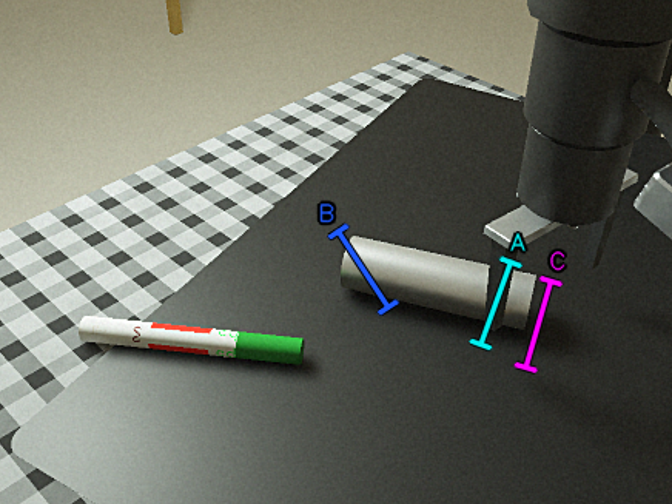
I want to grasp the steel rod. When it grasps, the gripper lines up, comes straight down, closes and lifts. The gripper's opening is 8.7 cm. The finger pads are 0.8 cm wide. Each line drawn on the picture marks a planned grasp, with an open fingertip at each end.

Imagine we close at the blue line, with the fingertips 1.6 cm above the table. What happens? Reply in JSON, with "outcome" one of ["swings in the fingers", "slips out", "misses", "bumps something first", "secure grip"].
{"outcome": "slips out"}
